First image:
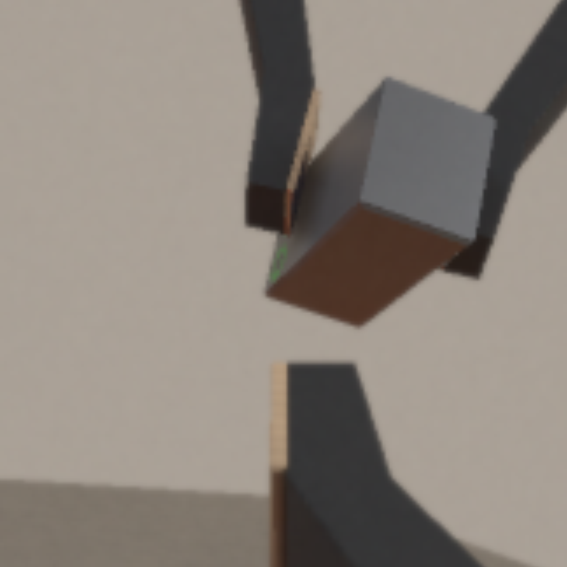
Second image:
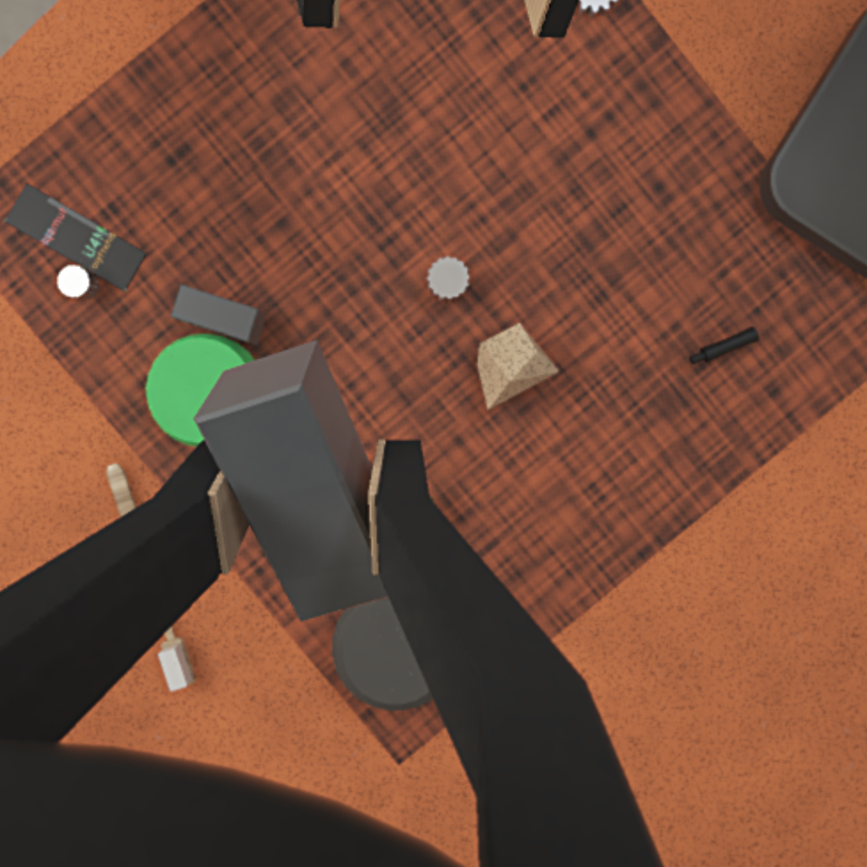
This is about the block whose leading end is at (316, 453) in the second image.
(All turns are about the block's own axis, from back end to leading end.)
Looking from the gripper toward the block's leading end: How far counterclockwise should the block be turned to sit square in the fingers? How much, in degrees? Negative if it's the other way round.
-18
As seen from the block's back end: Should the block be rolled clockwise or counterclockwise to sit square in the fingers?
clockwise
